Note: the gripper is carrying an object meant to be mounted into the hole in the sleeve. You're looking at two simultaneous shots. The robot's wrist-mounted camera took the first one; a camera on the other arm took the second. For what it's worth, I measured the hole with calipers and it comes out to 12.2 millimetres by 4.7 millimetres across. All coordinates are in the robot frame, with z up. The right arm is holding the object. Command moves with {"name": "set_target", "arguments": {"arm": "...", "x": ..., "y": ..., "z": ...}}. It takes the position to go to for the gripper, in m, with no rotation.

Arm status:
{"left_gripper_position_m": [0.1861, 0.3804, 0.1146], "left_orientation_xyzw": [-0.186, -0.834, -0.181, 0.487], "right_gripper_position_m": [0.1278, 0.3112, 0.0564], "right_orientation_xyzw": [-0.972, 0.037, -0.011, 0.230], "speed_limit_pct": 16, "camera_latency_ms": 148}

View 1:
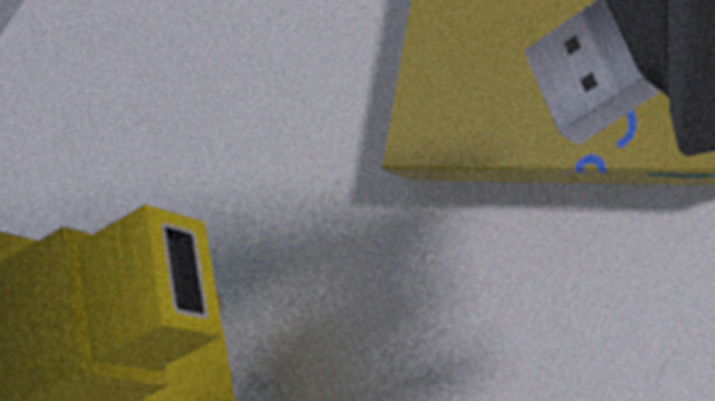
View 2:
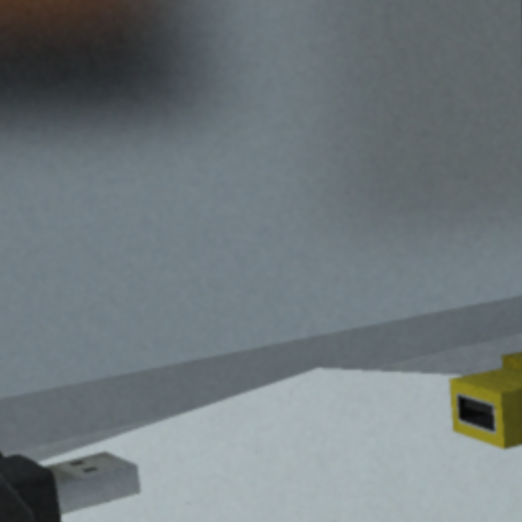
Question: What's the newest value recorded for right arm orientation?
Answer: [-0.972, 0.037, -0.011, 0.230]

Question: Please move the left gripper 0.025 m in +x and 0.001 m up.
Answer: {"name": "set_target", "arguments": {"arm": "left", "x": 0.2111, "y": 0.3804, "z": 0.1156}}
